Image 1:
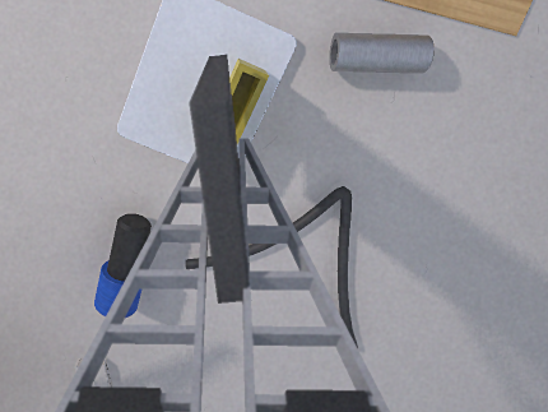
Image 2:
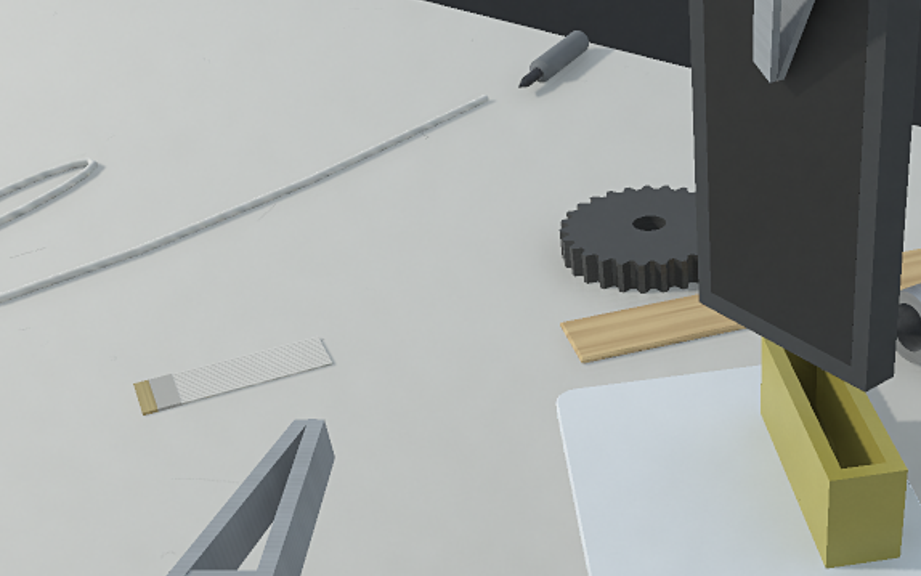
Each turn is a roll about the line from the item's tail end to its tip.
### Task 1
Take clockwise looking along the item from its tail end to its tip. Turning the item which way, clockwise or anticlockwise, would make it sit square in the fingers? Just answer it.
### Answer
Clockwise
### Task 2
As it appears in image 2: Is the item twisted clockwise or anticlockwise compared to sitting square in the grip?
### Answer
Anticlockwise
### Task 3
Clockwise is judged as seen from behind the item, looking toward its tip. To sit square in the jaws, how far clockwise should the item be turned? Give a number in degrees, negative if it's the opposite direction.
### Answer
7.0
